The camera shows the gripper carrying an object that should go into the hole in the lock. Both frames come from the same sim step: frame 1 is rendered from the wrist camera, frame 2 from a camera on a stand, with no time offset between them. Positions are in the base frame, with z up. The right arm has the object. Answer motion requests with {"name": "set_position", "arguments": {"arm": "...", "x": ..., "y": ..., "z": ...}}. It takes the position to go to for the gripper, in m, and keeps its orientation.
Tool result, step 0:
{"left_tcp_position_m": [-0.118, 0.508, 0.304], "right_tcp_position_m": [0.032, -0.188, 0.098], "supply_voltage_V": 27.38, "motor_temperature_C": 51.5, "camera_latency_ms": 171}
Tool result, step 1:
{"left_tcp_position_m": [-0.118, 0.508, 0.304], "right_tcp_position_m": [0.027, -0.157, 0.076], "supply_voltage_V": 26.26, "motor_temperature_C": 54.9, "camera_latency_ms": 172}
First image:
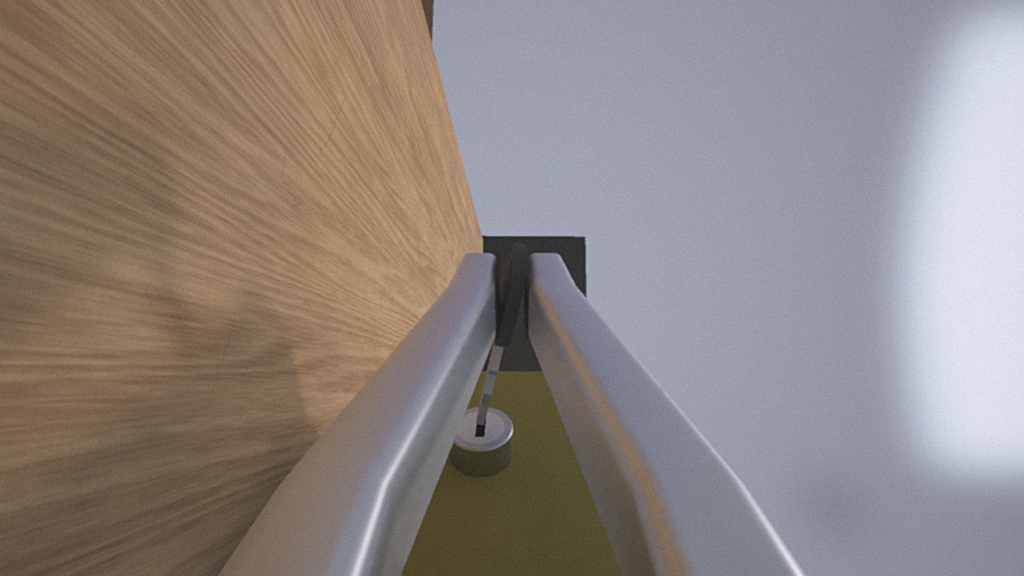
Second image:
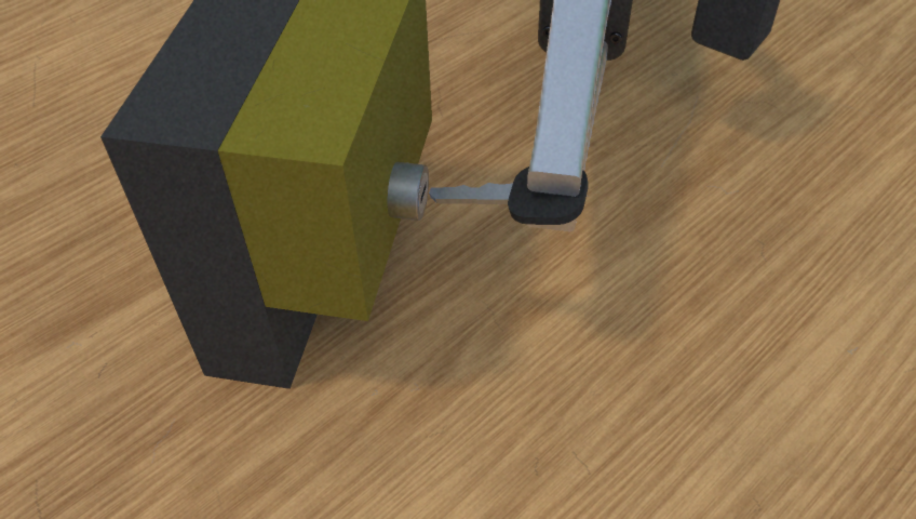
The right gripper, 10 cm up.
{"name": "set_position", "arguments": {"arm": "right", "x": 0.027, "y": -0.157, "z": 0.176}}

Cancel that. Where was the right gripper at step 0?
[0.032, -0.188, 0.098]

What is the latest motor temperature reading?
54.9 C
